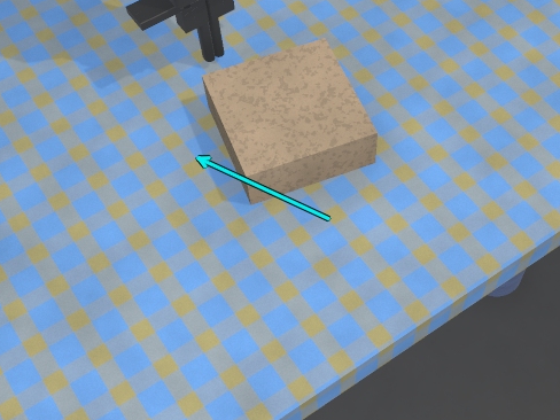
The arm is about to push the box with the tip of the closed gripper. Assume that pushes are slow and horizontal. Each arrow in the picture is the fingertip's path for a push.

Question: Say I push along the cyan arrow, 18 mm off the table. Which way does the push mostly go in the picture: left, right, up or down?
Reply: left

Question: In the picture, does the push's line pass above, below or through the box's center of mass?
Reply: Below it

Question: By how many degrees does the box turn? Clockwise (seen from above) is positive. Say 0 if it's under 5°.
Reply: 30
